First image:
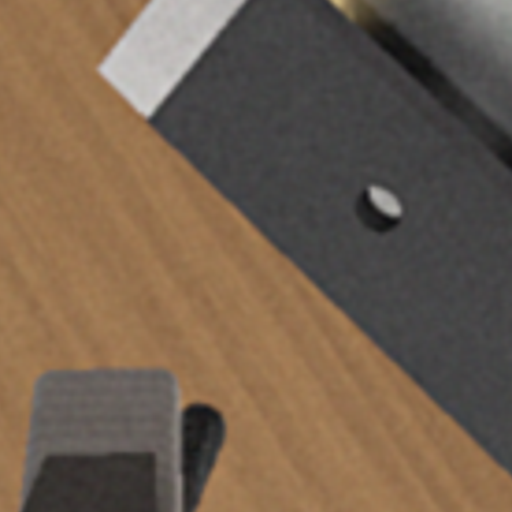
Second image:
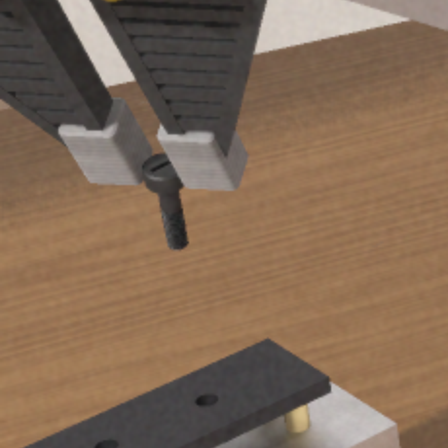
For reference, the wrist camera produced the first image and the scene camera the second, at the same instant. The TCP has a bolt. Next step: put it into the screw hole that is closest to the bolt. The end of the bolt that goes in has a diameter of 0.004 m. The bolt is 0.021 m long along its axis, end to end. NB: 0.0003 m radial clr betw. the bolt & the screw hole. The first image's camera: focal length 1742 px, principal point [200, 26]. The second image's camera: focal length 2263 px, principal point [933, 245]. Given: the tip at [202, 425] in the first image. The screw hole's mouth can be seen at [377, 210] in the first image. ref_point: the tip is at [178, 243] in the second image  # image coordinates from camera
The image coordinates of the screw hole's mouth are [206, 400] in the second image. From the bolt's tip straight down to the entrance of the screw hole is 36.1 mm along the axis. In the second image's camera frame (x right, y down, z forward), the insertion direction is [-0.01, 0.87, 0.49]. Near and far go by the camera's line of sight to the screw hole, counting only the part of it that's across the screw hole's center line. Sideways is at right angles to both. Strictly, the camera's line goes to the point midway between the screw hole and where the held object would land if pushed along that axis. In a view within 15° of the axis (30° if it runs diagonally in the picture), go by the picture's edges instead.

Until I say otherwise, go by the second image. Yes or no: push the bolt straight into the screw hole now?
No. Swing the bolt's rear end 16.2° away from the viewer, pivoting on its tip. Then guide it straight in.
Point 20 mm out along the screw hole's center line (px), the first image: [286, 317]
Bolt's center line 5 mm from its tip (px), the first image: [187, 459]
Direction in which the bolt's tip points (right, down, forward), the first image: [0.21, -0.27, 0.94]
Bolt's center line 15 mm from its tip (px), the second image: [167, 187]
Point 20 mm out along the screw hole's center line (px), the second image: [191, 314]
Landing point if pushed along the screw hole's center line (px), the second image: [205, 401]
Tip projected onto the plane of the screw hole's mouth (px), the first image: [382, 211]
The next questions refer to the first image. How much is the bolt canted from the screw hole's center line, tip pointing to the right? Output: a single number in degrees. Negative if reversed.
-8.6
